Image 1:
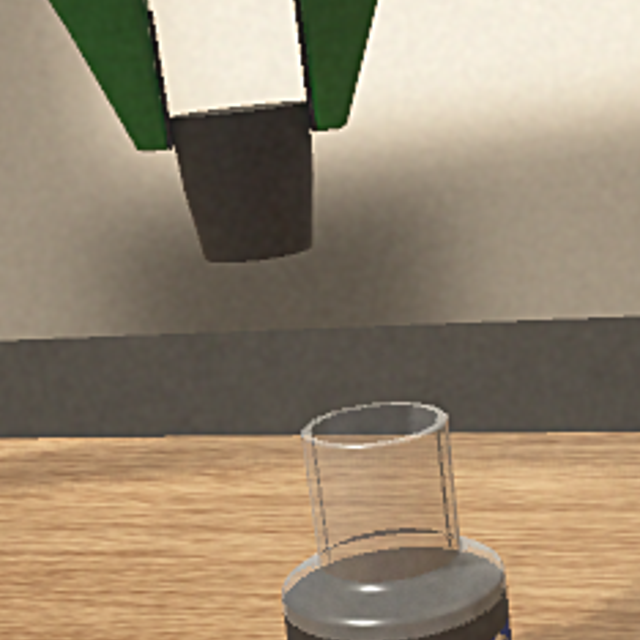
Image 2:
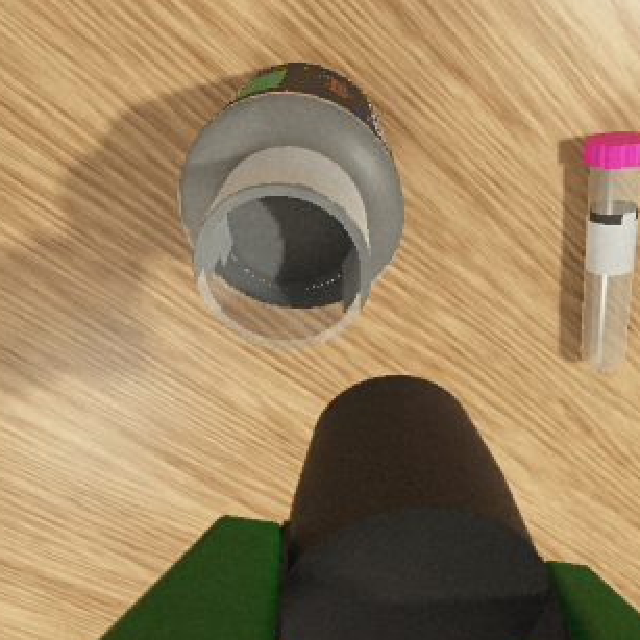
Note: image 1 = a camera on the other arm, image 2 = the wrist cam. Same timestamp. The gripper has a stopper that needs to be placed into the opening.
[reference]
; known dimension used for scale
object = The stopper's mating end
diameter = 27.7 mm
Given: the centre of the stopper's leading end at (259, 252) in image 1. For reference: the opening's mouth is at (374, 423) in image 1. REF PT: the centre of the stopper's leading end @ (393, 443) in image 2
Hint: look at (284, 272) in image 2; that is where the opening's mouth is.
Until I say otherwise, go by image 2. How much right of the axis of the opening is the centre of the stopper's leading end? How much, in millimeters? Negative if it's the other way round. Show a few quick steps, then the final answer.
Leading end at (393, 443), opening at (284, 272)
Gap along the axis ≈ 40.0 mm
Pushed straight in, it lands at (377, 324)
Its miss has a component of 93.9 px right
Scale that way ≈ 5.27 px/mm
Offset = 93.9 / 5.27 = 17.8 mm
=> 17.8
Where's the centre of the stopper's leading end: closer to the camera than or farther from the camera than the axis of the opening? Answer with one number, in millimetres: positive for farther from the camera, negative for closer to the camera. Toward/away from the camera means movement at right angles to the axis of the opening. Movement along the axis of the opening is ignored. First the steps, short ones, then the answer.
Image 2: leading end at (393, 443), opening at (284, 272)
Image 1: leading end at (259, 252), opening at (374, 423)
Let g be the gap along the axis, d the offset away from image 2's camera, and s the offset to the right in image 2
s ≈ 17.8 mm
In image 2 it looks 21.1 mm out along the axis: 0.37 g + 0.91 d - 0.18 s = 21.1
In image 1 it looks 39.6 mm out along the axis: 0.96 g + 0.27 d - 0.09 s = 39.6
Solving: g = 40.0 mm, d = 10.5 mm
=> 10.5
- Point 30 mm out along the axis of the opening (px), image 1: (357, 290)
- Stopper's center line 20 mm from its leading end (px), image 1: (245, 157)
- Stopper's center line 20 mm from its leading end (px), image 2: (405, 542)
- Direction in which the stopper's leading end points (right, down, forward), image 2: [-0.14, -0.52, 0.84]
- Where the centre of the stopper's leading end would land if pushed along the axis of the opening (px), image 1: (284, 428)
